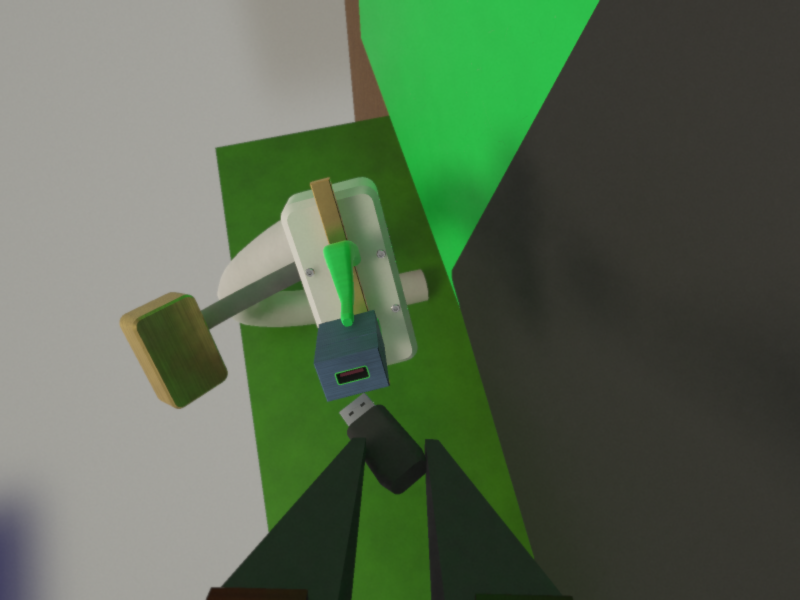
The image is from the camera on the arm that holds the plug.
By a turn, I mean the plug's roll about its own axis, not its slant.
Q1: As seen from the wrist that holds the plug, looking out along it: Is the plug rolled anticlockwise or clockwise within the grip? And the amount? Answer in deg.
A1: Anticlockwise, 32°

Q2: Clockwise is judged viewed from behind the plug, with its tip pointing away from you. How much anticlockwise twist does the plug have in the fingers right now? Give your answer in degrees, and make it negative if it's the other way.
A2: +32

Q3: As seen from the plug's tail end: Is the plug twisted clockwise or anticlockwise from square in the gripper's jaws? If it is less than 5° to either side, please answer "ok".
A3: Anticlockwise

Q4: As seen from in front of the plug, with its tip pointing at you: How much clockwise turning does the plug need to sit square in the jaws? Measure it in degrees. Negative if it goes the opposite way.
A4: -32
